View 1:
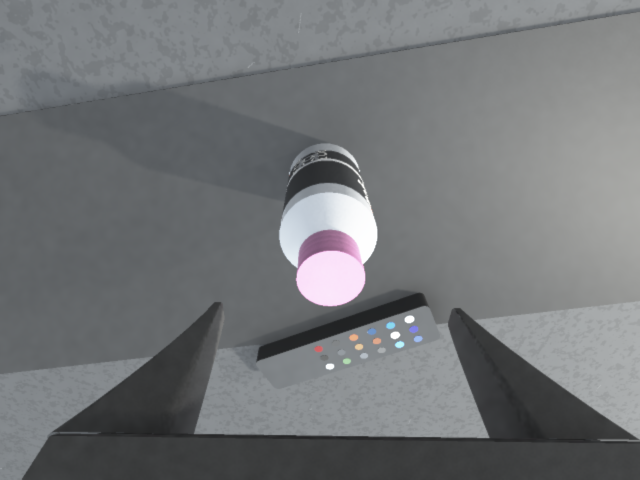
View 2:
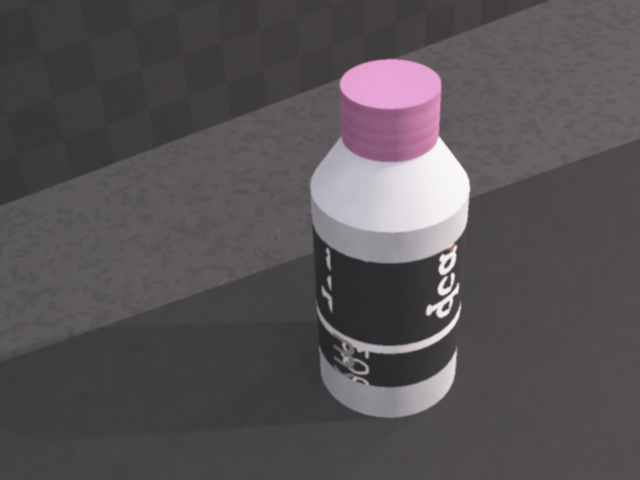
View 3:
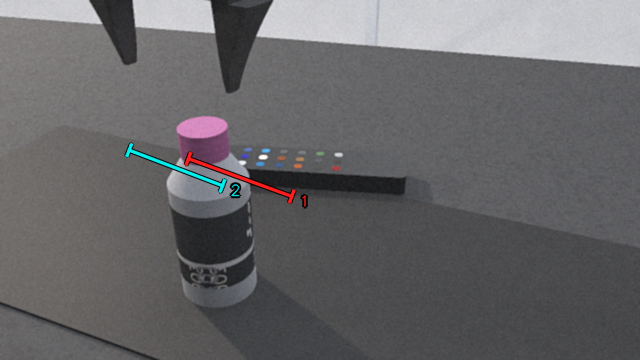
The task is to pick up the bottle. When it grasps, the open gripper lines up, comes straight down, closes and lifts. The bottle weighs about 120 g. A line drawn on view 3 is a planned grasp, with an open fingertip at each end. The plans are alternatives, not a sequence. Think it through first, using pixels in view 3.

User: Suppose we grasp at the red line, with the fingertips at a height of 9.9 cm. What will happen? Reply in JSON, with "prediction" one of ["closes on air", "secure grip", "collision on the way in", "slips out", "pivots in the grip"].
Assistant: Open fingertips: (188, 158) and (291, 196)
Way in: a finger hits the bottle at (187, 133).
Answer: {"prediction": "collision on the way in"}

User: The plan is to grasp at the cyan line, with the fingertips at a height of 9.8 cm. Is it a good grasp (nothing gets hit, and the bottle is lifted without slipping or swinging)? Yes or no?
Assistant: Open fingertips: (129, 150) and (222, 185)
Way in: clear.
Between the pads: nothing. They close 0.6 cm to the side of it.
Answer: No
